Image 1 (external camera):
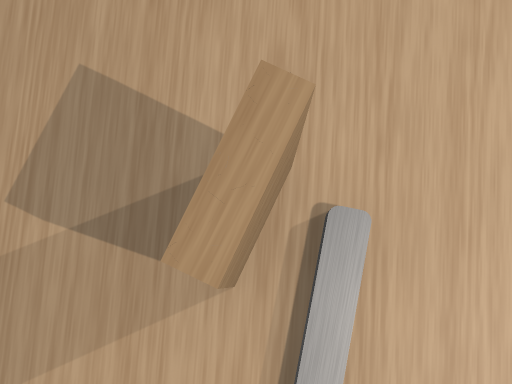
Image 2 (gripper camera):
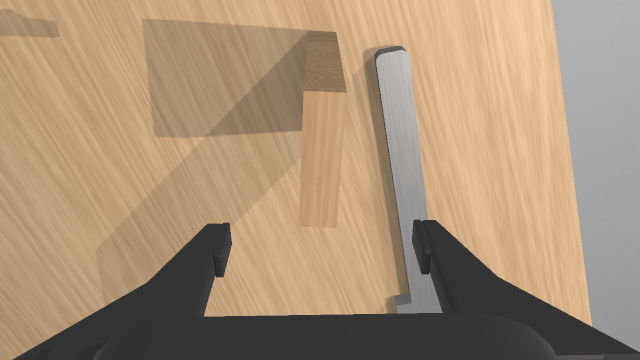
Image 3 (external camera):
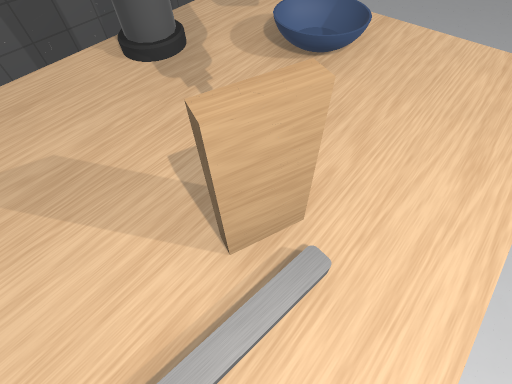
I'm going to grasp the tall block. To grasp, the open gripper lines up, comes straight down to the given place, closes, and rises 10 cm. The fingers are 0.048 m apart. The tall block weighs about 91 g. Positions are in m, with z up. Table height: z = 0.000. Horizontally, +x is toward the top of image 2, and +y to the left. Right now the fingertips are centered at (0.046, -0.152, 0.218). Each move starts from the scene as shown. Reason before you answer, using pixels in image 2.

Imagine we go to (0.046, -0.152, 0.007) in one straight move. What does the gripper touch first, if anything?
Path of the gripper's tip: (321, 231) to (318, 49)
Height above the table: 0.218 m to 0.007 m
After 0.139 m, the body of the gripper hits the tall block at (343, 136).
Answer: The tall block

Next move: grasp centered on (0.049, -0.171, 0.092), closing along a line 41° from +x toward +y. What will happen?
Open fingertips: (327, 43) and (389, 117)
Their height above the table: 0.092 m
Way in: clear.
The fingers overlap it by 0.035 m from their tips.
They only catch its edge, so the first finger pushes it aside.
Answer: A finger catches its edge, and pushes it aside.

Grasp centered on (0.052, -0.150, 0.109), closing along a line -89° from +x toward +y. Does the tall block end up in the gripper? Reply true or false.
Open fingertips: (263, 87) and (370, 86)
Their height above the table: 0.109 m
Way in: clear.
The fingers overlap it by 0.018 m from their tips.
Width at the pads: 0.018 m
Once gripped, the pads press on it head-on.
Weight: about 91 g
Center of mass: (320, 114), 0.031 m horizontally from the middle of where it's gripped
The pads can hold that.
Answer: true

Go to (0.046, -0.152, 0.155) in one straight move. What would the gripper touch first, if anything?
Path of the gripper's tip: (321, 231) to (320, 139)
Height above the table: 0.218 m to 0.155 m
Nothing is in the way.
Answer: Nothing

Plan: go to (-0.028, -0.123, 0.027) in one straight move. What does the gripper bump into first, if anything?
Path of the gripper's tip: (321, 231) to (275, 168)
Height above the table: 0.218 m to 0.027 m
After 0.109 m, a finger hits the tall block at (339, 187).
Answer: The tall block
